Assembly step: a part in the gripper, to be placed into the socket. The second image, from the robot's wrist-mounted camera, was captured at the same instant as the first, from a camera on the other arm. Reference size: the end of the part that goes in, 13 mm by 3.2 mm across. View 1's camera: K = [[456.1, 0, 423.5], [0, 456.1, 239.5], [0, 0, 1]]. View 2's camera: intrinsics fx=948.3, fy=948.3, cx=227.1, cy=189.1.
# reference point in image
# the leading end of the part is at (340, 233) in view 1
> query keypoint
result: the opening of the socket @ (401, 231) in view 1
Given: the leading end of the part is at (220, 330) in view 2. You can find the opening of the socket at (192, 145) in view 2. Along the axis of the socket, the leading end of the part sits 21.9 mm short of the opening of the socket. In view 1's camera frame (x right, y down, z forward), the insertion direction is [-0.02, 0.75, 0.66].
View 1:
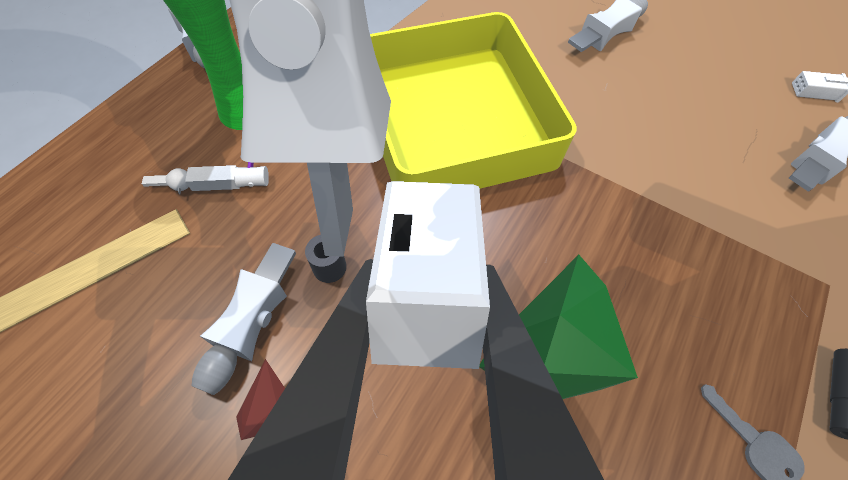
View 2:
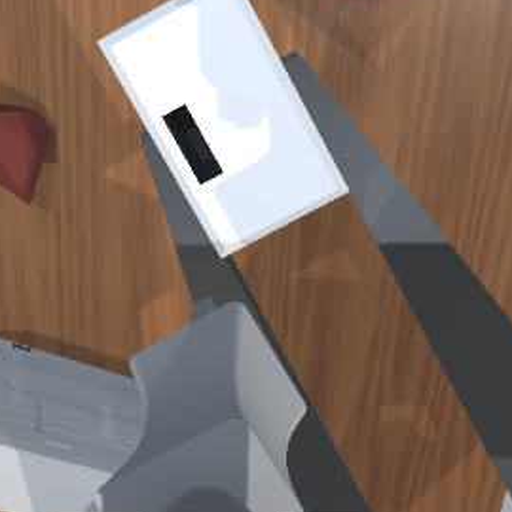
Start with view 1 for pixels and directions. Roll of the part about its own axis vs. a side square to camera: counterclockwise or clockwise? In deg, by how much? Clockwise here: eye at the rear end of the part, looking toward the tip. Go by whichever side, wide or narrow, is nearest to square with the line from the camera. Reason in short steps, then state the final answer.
Across its tip, its midline runs from (331, 232) to (348, 233)
Square to the camera, that would run from (331, 234) to (348, 231)
So it's rolled about 14° clockwise
So: 14 deg clockwise
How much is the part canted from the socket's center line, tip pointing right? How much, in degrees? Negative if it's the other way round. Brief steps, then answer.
Tip at (340, 233)
30 mm back along its center line: (314, 69)
If it were straight, that would be at (318, 69)
The difference has a component of 4.7 px left
At about 7.28 px/mm, that's 4.7 / 7.28 = 0.6 mm
Its rear end leans asin(0.6 / 30) = 1° that way, so its tip points right
So: 1
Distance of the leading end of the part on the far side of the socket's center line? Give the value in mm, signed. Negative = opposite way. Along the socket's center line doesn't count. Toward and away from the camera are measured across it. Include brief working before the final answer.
Tip at (340, 233), socket at (401, 231)
Gap along the axis ≈ 21.9 mm
Pushed straight in, it lands at (350, 310)
Its miss has a component of 74.7 px to the near side
Scale that way ≈ 2.97 px/mm
Offset = 74.7 / 2.97 = 25.2 mm
So: -25.2
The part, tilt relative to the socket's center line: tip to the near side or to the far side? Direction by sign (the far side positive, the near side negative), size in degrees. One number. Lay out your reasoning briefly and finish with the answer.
Tip at (340, 233)
30 mm back along its center line: (314, 69)
If it were straight, that would be at (318, 69)
The difference has a component of 0.3 px to the far side
At about 2.74 px/mm, that's 0.3 / 2.74 = 0.1 mm
Its rear end leans asin(0.1 / 30) = 0° that way
So: 0
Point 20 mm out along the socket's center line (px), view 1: (400, 165)
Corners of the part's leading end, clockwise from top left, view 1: (336, 212), (352, 212), (343, 256), (325, 256)
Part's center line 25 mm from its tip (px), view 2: (217, 397)
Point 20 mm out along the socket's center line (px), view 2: (190, 167)
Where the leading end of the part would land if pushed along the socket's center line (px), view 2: (220, 287)
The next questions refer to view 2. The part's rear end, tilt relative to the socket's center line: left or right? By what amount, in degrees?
1 deg left
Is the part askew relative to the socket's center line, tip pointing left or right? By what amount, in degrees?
1 deg right
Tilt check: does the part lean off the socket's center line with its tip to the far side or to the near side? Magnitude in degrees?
1 deg to the near side
